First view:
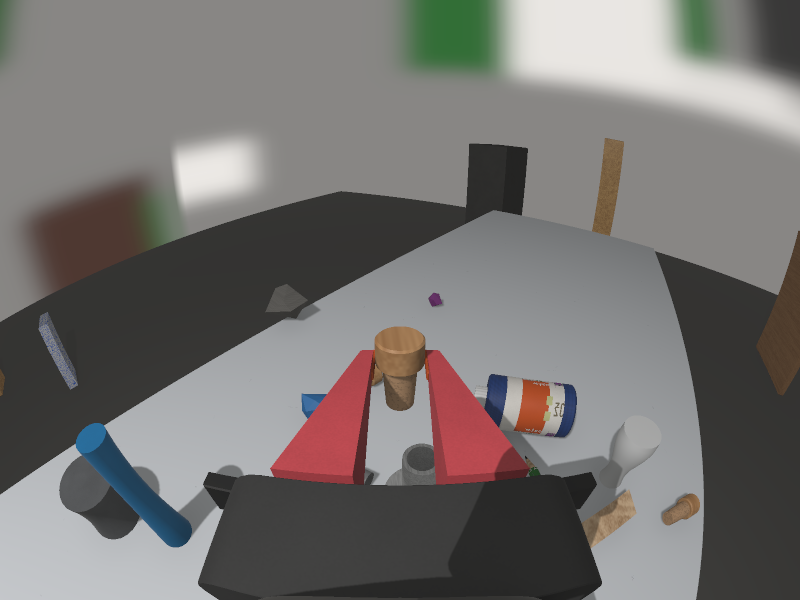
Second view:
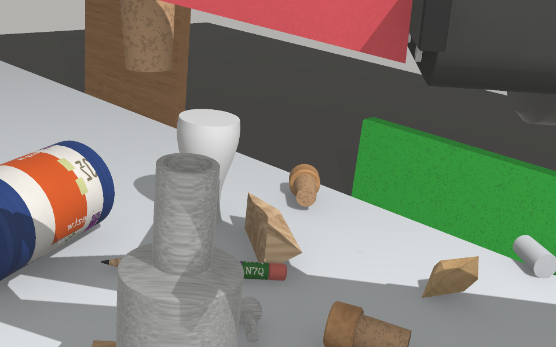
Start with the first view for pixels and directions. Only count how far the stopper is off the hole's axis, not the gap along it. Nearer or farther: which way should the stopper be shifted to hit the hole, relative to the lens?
Nearer
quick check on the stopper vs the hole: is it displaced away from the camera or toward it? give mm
away from the camera, 11 mm
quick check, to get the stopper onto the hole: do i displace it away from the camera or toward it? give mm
toward the camera, 11 mm
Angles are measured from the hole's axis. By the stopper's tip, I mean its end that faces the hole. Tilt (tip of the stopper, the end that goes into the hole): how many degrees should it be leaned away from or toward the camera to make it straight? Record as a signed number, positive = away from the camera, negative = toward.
3°
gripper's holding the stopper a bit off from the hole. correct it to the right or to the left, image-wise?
to the right
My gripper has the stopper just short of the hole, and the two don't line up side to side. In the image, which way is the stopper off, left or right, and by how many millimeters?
Left, 13 mm
